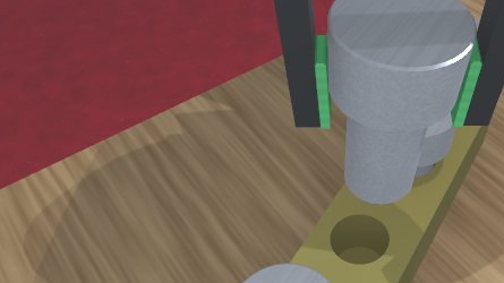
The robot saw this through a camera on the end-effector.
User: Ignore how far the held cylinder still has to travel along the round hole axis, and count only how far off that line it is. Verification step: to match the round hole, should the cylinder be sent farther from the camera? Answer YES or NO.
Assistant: NO
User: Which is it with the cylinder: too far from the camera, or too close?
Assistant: Too far from the camera, 1 mm.
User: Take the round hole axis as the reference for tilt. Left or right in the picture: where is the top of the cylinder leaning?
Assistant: Right
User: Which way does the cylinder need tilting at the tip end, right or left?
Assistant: Right
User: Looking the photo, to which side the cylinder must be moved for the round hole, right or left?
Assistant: Left
